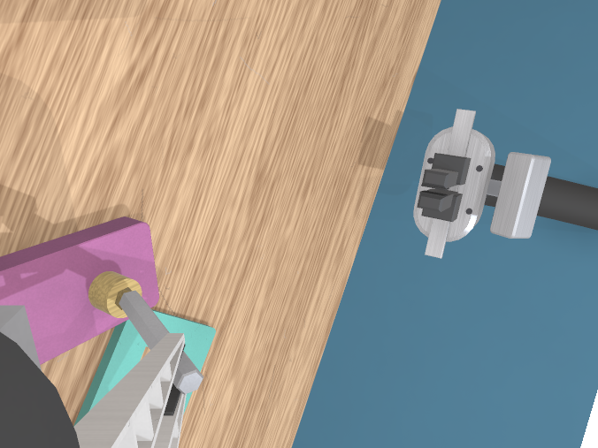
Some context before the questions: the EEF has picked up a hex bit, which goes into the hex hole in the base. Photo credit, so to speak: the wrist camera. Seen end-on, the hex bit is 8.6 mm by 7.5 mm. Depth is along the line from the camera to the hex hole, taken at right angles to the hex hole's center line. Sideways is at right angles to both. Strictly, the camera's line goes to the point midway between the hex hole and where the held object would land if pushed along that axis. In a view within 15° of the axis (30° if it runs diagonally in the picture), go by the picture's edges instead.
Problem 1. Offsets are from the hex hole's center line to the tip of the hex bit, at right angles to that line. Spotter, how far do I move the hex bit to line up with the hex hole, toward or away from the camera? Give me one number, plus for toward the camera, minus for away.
-2 mm

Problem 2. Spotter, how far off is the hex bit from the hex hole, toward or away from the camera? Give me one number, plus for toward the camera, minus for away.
+2 mm

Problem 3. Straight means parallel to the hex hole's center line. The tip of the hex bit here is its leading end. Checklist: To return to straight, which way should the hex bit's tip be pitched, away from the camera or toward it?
The tip should be pitched 12° toward the camera.

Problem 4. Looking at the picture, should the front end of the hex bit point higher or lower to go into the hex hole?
lower

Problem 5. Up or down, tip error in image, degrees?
Up 16°

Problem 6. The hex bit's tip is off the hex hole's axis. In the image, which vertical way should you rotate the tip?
Down
